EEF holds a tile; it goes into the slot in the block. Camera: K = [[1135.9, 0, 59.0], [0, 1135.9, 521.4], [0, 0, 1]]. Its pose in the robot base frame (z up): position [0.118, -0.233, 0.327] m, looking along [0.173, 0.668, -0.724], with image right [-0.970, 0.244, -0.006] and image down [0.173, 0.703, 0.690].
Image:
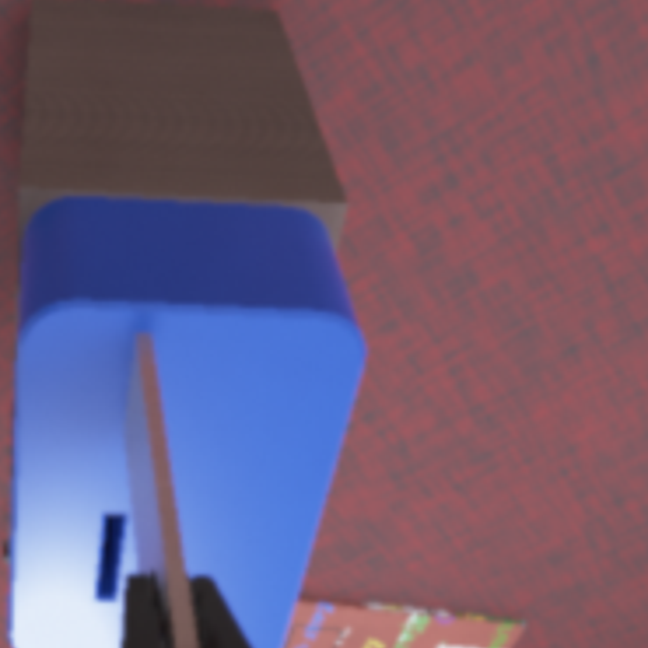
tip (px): (137, 386)
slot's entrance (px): (110, 559)
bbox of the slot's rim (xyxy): [96, 515, 124, 600]
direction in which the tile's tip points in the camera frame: [-0.03, -0.72, 0.69]
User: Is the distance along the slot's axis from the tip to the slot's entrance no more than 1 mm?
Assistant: yes
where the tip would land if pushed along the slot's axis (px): (136, 384)
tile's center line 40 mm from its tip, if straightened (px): (148, 548)
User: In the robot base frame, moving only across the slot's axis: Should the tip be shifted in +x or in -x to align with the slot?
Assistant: +x
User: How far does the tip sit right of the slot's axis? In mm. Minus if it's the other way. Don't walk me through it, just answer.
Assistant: 7
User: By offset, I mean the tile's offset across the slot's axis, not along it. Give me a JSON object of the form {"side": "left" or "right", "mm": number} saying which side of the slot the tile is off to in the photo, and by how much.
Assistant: {"side": "right", "mm": 7}
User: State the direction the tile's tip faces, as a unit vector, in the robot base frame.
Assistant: [0.03, -0.06, -1.00]
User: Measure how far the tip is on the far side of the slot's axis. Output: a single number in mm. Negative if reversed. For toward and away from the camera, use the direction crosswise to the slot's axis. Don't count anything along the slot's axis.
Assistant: -43
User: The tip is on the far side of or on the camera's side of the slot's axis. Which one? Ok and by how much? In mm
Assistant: camera's side, 43 mm
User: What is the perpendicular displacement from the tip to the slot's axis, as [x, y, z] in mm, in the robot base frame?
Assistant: [14.0, 41.7, 0.0]
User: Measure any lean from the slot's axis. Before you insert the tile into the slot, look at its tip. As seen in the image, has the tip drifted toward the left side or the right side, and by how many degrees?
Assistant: The left side, 2.0 degrees
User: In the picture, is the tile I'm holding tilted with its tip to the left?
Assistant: Yes
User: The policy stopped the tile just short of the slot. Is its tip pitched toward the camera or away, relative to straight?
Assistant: Its tip is pitched toward the camera.
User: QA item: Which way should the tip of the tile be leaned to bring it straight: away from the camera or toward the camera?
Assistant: The tip should be leaned 3.0° away from the camera.
